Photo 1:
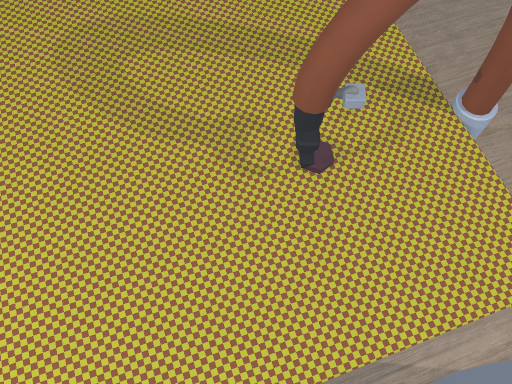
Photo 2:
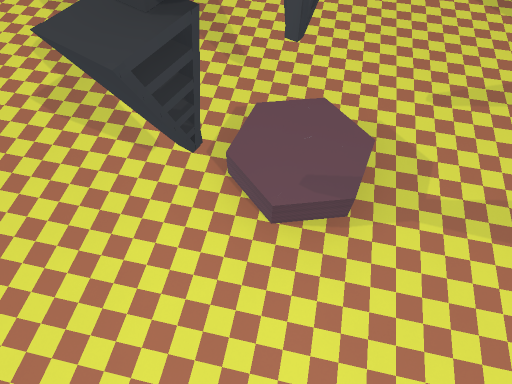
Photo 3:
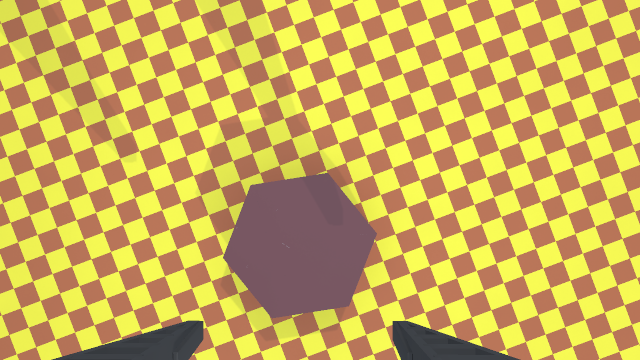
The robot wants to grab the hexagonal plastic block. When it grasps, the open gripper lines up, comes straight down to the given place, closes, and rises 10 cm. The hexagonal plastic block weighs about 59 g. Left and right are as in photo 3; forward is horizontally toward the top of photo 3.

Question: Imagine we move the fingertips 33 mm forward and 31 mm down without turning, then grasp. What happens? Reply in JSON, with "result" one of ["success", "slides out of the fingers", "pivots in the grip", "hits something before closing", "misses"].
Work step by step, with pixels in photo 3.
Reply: Open fingertips: [222, 241] and [380, 241]
Their height above the table: 11 mm
Way in: clear.
The fingers overlap it by 6 mm from their tips.
Width at the pads: 73 mm
Once gripped, the pads press on it about 20° from head-on.
Weight: about 59 g
Center of mass: [300, 242], 1 mm horizontally from the middle of where it's gripped
The pads can hold that.
Answer: {"result": "success"}

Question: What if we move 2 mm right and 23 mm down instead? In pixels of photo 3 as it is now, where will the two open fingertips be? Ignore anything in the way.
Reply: [223, 310] and [388, 311]
